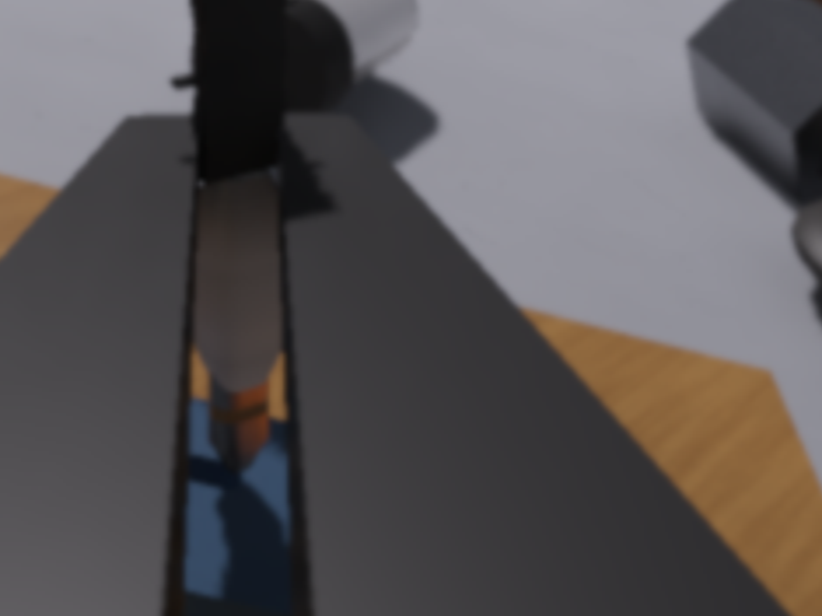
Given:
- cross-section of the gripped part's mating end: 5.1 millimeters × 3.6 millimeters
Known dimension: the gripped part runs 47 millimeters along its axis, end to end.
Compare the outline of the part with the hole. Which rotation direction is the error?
Counterclockwise
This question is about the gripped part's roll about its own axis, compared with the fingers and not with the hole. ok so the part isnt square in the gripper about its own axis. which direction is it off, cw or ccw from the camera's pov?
ccw
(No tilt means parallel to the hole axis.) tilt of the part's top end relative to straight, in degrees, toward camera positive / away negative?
+4°
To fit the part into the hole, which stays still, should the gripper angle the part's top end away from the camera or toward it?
Angle the top end 4 degrees away from the camera.
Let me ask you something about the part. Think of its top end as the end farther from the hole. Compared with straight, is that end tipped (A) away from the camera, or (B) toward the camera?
B
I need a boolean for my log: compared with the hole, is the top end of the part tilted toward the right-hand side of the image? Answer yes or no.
no
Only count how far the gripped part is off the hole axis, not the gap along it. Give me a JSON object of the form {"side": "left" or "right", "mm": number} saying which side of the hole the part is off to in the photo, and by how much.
{"side": "right", "mm": 2}
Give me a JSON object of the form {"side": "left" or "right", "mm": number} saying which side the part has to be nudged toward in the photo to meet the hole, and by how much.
{"side": "left", "mm": 2}
